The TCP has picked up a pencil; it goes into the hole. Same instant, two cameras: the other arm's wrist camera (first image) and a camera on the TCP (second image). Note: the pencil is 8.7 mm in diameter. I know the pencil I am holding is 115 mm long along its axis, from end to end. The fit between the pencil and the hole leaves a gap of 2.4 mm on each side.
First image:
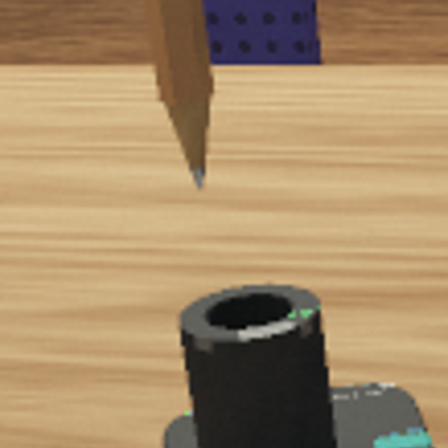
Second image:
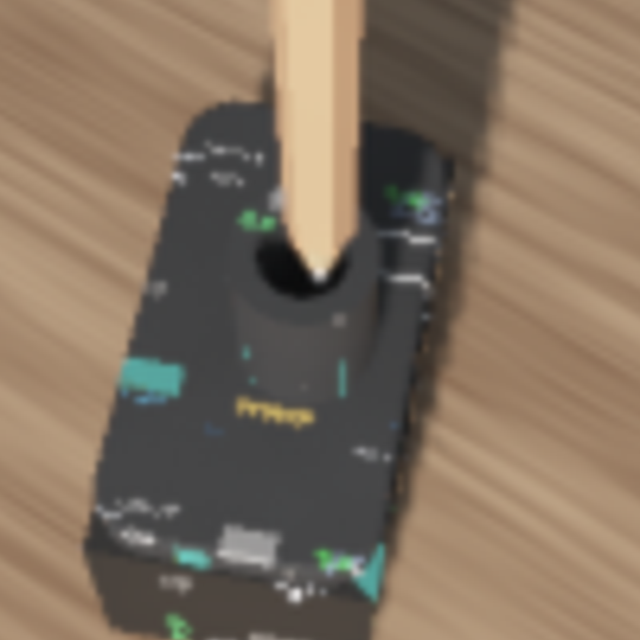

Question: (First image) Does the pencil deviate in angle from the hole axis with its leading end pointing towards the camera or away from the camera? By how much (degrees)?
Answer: 0 degrees
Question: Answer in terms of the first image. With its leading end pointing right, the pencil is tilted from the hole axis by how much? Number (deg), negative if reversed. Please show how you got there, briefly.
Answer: Leading end at (200, 189)
20 mm back along its center line: (182, 65)
If it were straight, that would be at (182, 66)
The difference has a component of 0.3 px right
At about 6.52 px/mm, that's 0.3 / 6.52 = 0.0 mm
Its back end leans asin(0.0 / 20) = 0° that way
So: 0
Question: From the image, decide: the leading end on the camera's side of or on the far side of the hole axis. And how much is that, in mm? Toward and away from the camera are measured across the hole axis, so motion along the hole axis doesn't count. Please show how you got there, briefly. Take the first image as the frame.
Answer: The first image: leading end at (200, 189), hole at (249, 311)
The second image: leading end at (320, 275), hole at (303, 254)
Let g be the gap along the axis, d the offset away from the first image's camera, and s the offset to the right in the first image
s ≈ -4.9 mm
In the first image it looks 20.3 mm out along the axis: 0.93 g + 0.37 d = 20.3
In the second image it looks -2.9 mm out along the axis: 0.43 g - 0.88 d + 0.21 s = -2.9
Solving: g = 17.6 mm, d = 10.7 mm
So: far side, 10.7 mm
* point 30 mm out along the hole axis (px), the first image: (223, 128)
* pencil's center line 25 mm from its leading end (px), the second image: (319, 188)
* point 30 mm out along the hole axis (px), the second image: (300, 153)
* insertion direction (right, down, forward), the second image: [-0.03, 0.39, 0.92]
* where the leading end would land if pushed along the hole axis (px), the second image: (320, 327)
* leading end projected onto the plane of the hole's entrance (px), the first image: (215, 290)
